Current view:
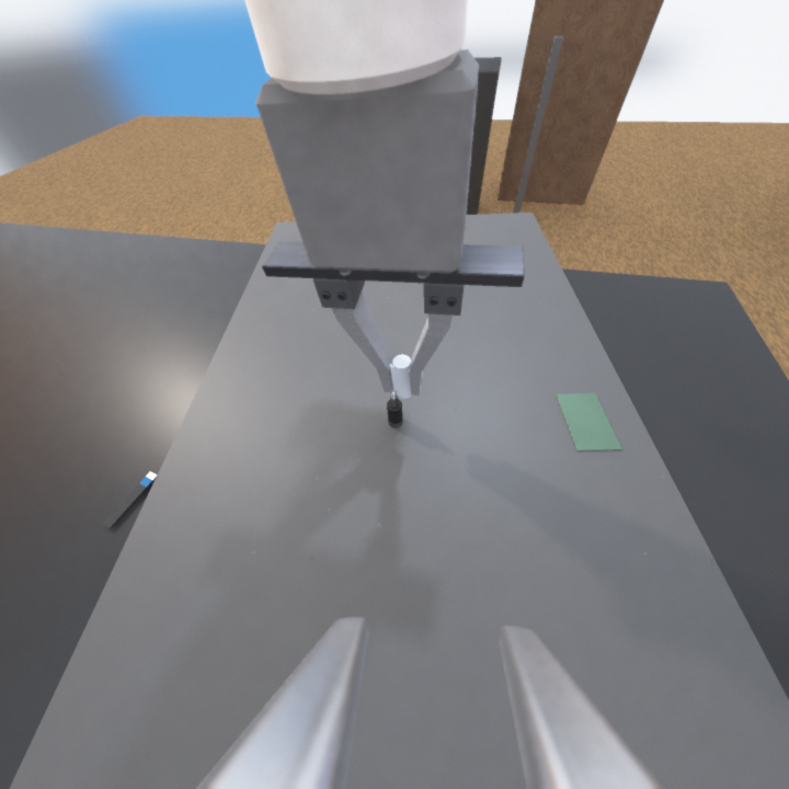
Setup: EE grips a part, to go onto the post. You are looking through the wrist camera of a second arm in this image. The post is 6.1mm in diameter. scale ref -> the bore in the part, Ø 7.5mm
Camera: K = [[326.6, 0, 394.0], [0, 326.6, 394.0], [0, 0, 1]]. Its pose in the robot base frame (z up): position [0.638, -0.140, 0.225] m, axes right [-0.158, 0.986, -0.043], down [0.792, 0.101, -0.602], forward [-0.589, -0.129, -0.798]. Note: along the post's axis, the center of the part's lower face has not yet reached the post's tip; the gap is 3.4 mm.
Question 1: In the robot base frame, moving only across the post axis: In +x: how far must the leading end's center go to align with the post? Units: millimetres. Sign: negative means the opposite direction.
-1
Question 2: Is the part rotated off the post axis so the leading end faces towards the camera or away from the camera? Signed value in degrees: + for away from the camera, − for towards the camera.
2.0
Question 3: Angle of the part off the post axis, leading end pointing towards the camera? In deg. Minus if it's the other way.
-2.0
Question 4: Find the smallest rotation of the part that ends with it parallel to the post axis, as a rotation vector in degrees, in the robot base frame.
[-2, -2, 0]
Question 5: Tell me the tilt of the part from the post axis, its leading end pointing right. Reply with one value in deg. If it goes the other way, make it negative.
2.8
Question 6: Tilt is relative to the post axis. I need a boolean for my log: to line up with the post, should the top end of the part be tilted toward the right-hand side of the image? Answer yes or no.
yes
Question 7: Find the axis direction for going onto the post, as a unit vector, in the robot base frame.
[0.00, 0.00, -1.00]
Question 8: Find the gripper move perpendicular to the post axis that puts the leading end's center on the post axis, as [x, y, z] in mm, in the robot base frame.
[-0.5, -8.6, 0.0]
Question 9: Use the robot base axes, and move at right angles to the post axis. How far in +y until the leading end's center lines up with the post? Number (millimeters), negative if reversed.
-9
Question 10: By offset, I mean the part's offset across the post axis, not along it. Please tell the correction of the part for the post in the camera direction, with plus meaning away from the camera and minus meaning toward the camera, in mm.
+2 mm
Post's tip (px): (393, 393)
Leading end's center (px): (405, 391)
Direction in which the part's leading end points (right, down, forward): [0.09, 0.57, 0.82]
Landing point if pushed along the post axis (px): (405, 394)
